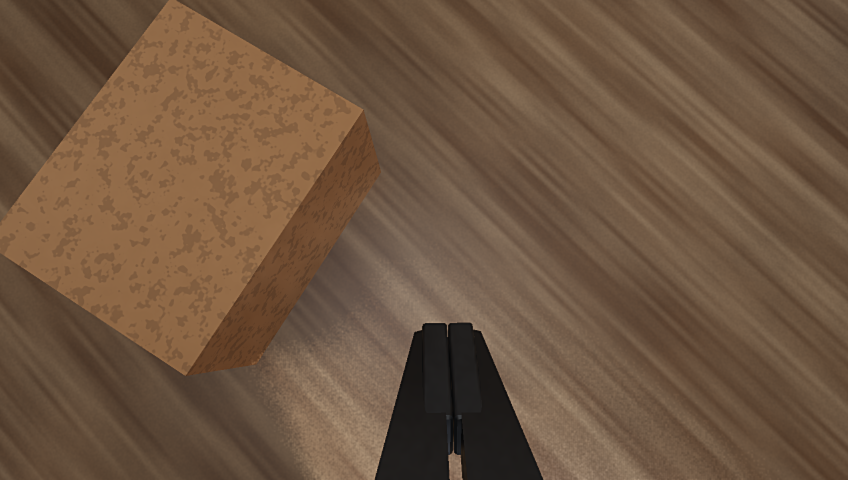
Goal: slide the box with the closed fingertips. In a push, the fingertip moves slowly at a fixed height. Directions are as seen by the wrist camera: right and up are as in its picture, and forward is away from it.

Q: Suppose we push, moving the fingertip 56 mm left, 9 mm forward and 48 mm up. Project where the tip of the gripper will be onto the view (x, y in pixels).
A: [213, 134]

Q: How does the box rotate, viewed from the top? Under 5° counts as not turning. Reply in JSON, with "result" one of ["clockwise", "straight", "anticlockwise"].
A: {"result": "anticlockwise"}
